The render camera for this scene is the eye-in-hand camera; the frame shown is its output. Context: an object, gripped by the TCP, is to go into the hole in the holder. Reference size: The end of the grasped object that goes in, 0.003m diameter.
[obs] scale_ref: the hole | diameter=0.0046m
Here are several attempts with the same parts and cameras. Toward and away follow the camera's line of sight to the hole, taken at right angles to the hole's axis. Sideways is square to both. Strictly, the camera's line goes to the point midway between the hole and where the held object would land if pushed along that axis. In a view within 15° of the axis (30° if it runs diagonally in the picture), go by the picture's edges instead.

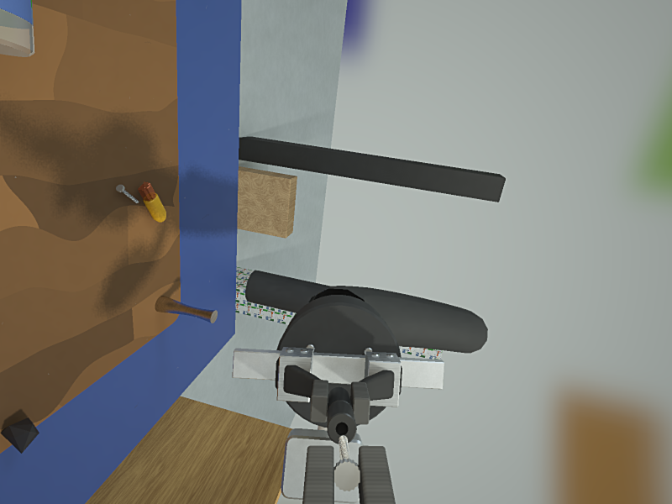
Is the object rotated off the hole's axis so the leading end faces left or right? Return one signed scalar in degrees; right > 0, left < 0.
0
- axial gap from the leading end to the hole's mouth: 11.4 mm

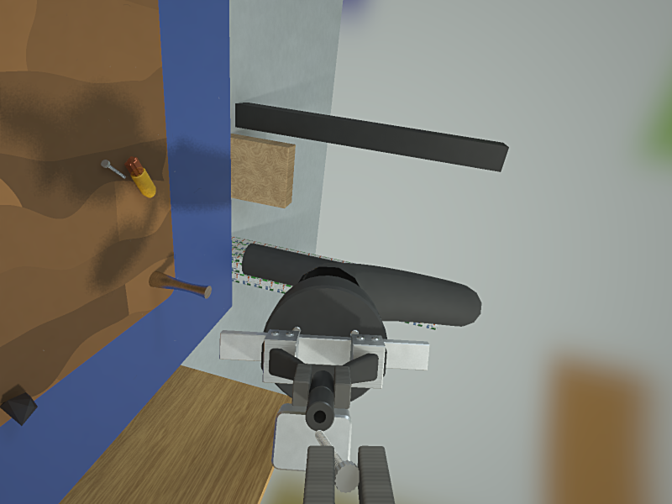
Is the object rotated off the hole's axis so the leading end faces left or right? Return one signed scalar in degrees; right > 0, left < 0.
-18
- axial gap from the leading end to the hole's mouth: 13.9 mm

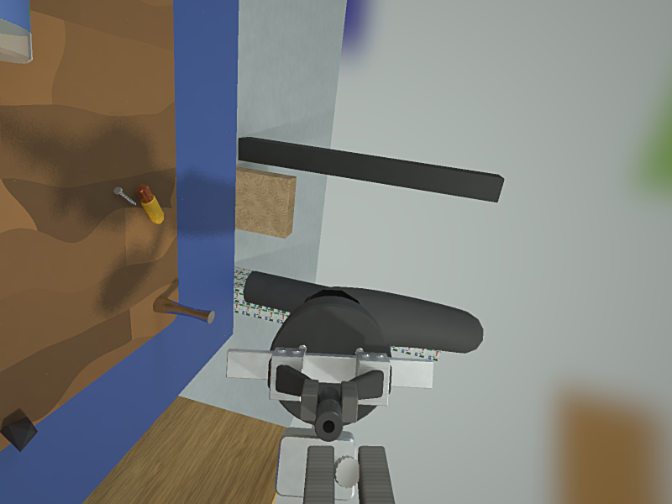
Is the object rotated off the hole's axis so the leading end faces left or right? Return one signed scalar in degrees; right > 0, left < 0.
-19
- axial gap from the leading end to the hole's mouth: 17.4 mm

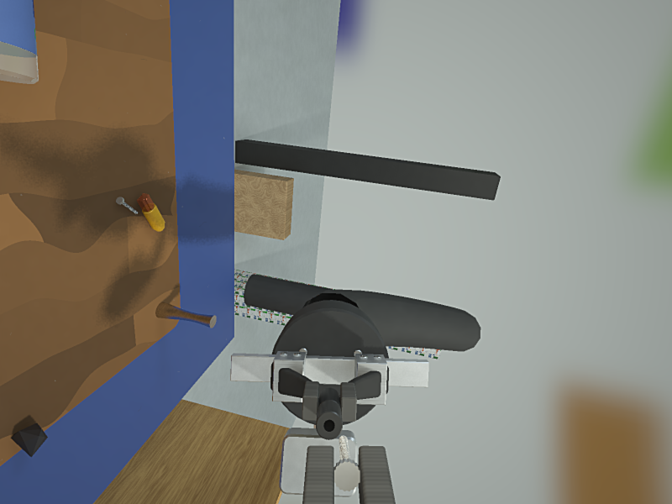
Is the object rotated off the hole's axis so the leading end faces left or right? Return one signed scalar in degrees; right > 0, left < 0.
0
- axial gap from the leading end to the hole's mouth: 25.9 mm

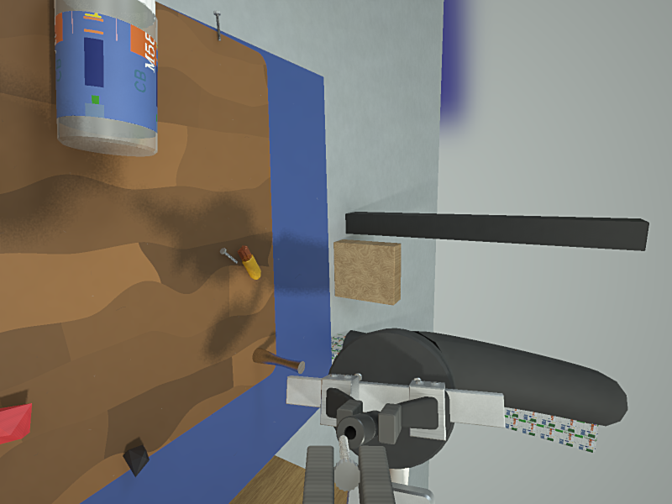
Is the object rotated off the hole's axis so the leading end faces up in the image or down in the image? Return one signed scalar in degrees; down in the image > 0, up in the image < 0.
-17
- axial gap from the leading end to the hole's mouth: 11.4 mm

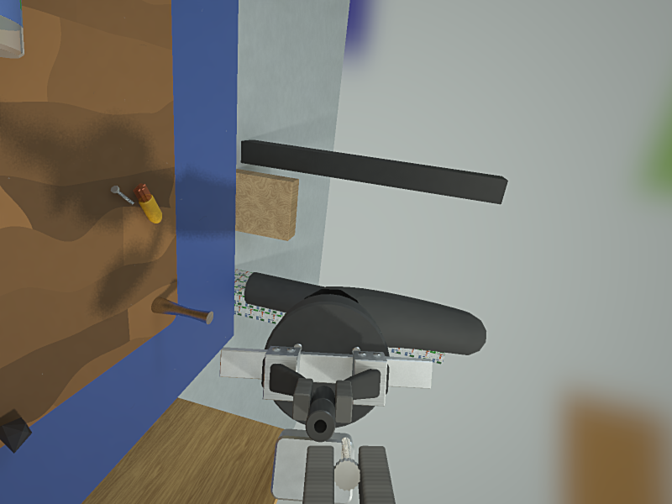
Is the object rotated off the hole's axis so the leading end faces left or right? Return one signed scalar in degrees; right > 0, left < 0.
1
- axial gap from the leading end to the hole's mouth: 10.4 mm

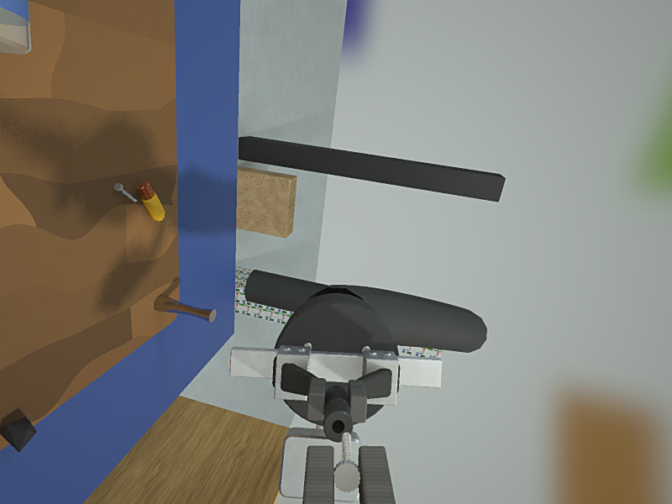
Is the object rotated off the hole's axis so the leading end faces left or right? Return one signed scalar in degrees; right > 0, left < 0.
3
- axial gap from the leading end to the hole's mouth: 10.6 mm

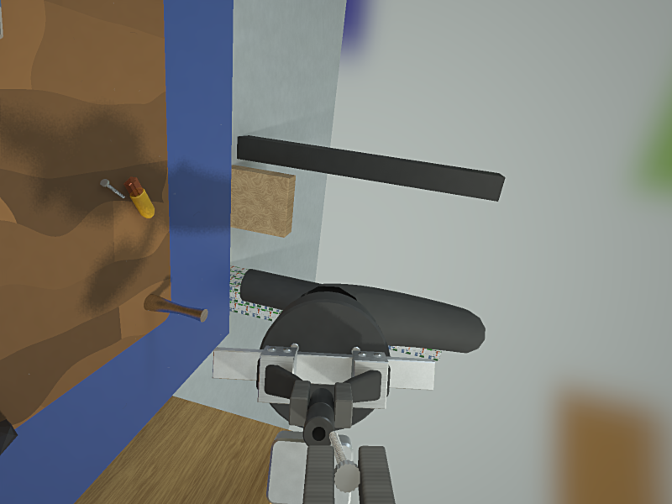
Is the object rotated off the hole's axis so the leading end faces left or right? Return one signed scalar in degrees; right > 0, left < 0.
-7
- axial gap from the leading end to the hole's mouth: 1.4 mm
